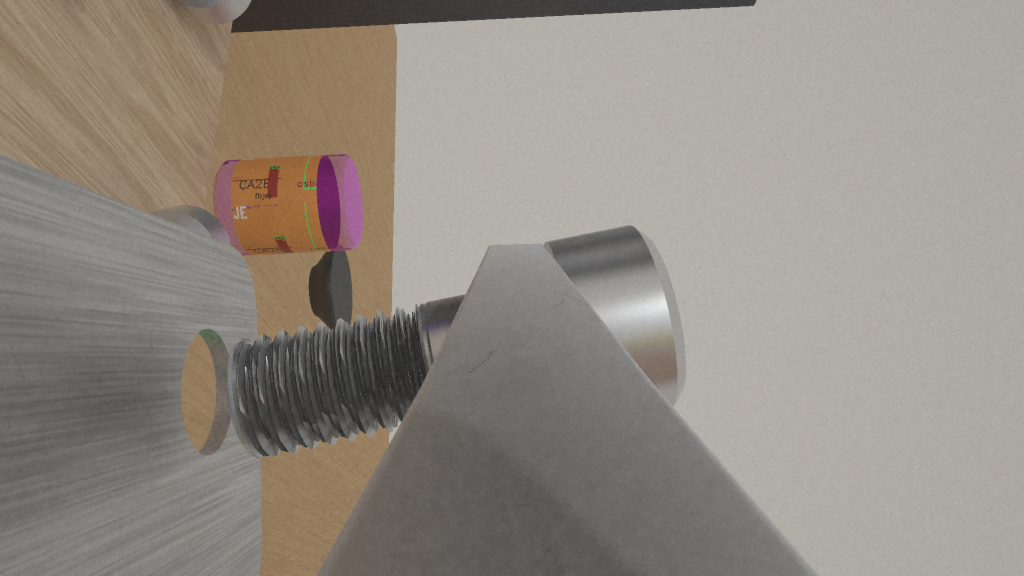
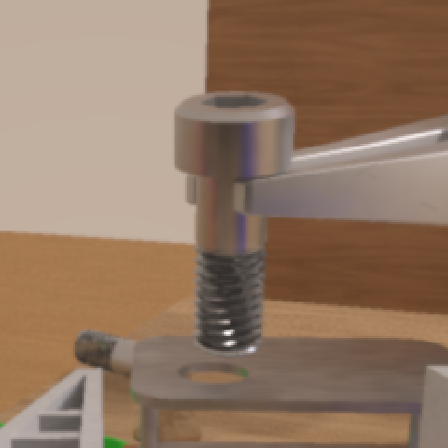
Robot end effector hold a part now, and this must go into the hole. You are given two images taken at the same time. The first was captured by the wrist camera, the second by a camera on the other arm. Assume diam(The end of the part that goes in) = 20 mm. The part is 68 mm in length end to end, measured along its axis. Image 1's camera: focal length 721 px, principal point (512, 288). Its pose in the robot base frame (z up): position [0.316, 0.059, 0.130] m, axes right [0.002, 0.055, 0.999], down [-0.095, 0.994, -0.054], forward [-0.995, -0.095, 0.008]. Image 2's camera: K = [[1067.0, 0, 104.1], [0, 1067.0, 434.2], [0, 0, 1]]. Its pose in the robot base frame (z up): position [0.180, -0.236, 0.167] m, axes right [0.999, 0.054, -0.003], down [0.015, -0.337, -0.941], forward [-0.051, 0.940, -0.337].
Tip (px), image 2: (228, 344)
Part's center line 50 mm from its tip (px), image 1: (552, 336)

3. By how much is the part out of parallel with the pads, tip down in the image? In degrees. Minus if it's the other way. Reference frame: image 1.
8
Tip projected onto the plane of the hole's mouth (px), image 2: (227, 370)
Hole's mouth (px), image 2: (213, 372)
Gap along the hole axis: 8 mm
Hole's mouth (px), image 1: (209, 391)
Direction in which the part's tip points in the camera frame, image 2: [0.03, 0.88, 0.47]

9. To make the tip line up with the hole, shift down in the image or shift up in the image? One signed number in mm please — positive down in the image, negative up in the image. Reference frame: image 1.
-2

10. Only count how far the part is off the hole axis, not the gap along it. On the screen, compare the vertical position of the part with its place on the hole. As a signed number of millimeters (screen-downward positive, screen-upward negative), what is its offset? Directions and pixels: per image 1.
+2 mm
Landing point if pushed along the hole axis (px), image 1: (199, 401)
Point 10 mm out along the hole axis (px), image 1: (269, 387)

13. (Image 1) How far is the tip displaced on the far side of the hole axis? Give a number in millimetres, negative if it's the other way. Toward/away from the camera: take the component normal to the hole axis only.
-4

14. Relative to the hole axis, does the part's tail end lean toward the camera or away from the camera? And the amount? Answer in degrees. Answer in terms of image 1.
Away, 1 degree
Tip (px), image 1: (248, 399)

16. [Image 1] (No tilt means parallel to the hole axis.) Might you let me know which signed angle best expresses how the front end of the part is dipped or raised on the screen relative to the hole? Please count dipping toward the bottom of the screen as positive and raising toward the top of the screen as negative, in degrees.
+9°

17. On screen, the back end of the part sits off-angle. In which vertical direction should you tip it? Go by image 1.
Down

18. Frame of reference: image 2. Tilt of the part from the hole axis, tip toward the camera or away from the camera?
Away

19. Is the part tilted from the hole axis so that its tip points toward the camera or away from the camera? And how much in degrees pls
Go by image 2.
Away, 9 degrees
